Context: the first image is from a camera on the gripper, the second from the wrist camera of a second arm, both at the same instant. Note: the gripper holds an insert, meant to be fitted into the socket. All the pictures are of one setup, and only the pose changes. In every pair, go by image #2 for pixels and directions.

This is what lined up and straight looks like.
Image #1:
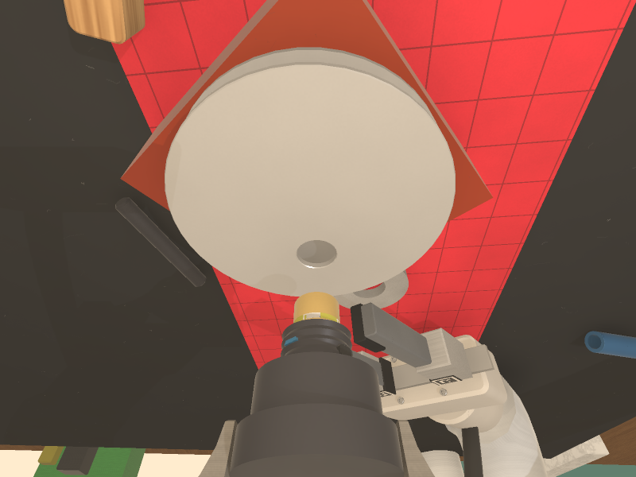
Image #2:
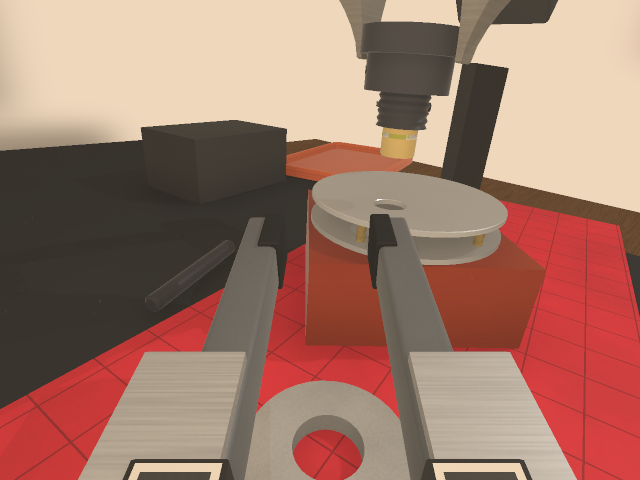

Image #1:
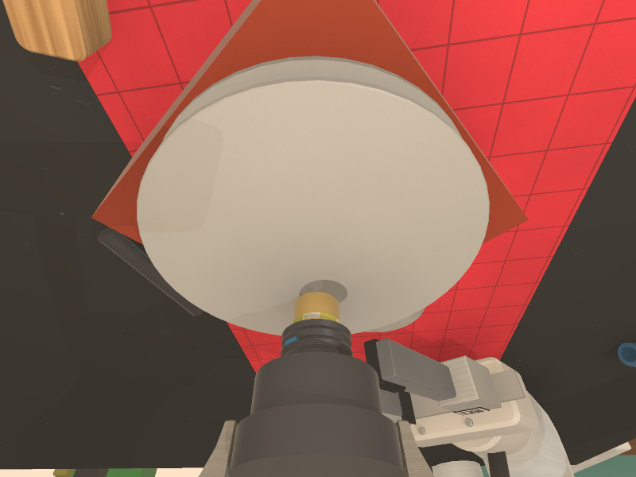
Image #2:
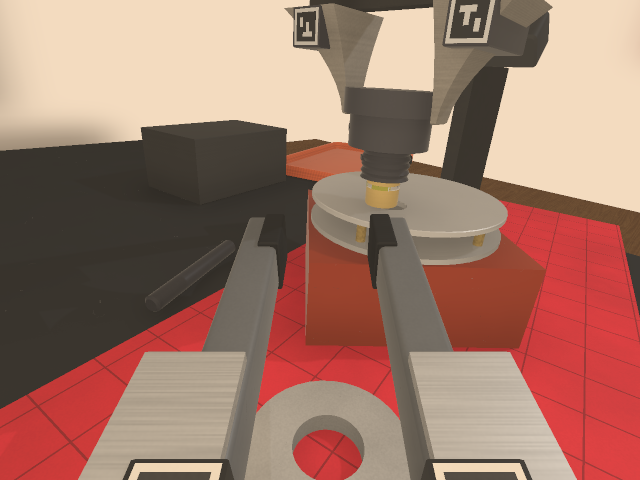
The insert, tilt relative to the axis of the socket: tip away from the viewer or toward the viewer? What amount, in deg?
toward, 1°

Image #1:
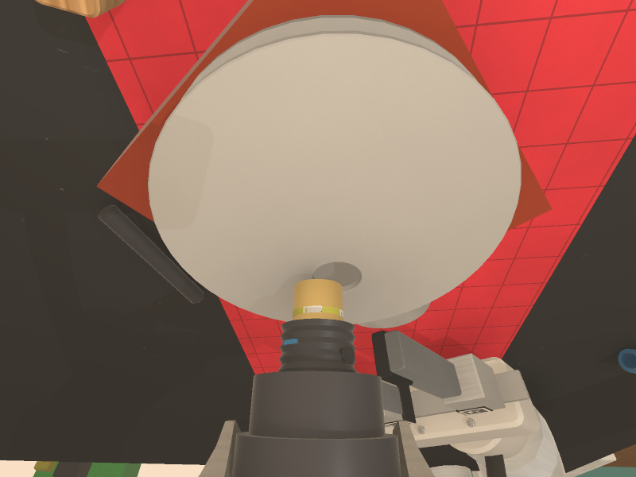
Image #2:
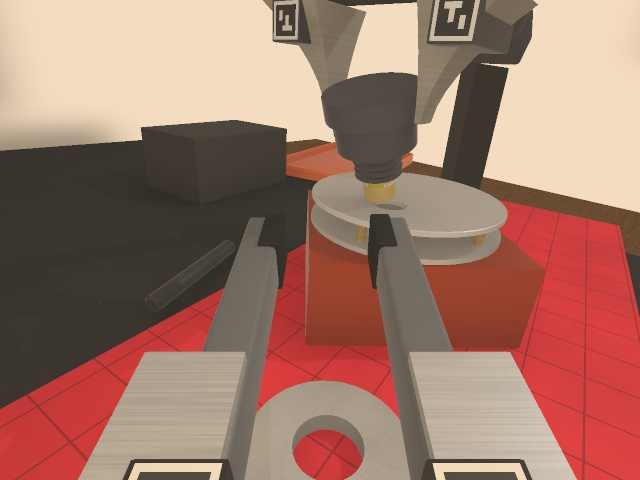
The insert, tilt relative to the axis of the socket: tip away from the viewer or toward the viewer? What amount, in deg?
away, 17°

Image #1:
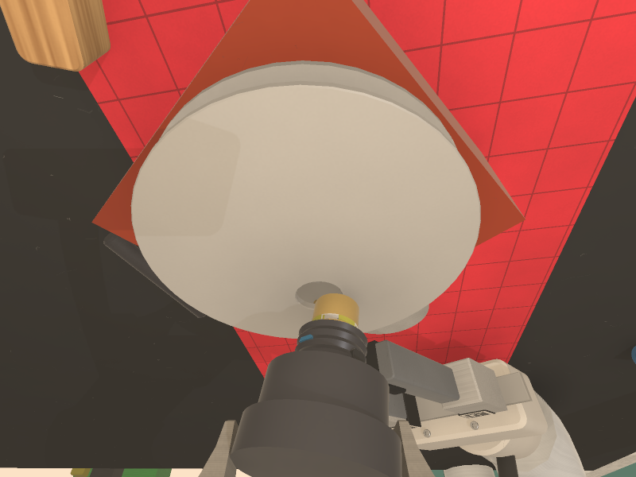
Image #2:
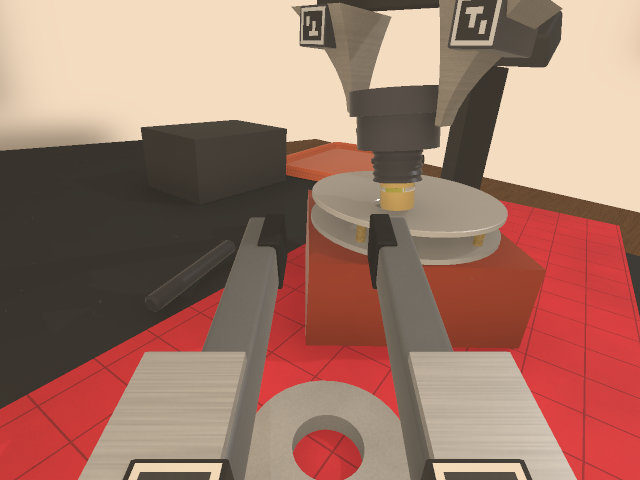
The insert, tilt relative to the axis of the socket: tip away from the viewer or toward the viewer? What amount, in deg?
toward, 5°
